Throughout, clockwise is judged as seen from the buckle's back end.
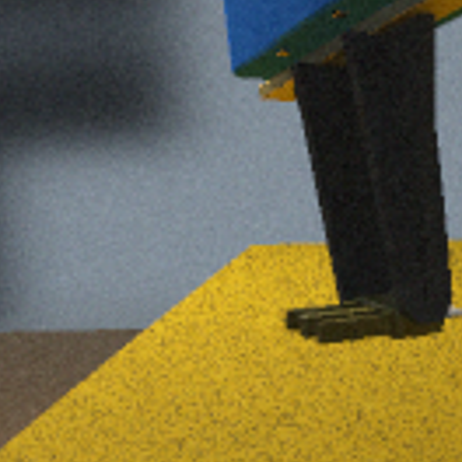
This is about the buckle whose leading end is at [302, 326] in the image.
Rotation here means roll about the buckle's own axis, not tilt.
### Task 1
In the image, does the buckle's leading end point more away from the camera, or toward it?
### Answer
toward

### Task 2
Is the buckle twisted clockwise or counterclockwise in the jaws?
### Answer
counterclockwise

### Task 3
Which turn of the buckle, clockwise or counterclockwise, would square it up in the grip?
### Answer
clockwise
